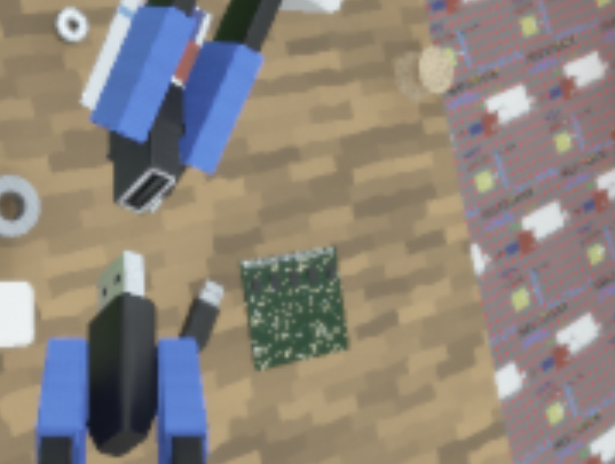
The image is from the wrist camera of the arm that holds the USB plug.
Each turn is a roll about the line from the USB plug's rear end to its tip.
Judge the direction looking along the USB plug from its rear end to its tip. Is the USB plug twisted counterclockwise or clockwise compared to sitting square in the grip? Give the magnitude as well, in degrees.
30.4 degrees clockwise
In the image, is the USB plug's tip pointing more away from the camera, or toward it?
away
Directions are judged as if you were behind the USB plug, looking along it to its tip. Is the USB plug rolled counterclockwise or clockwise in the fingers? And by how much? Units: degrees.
30.4 degrees clockwise
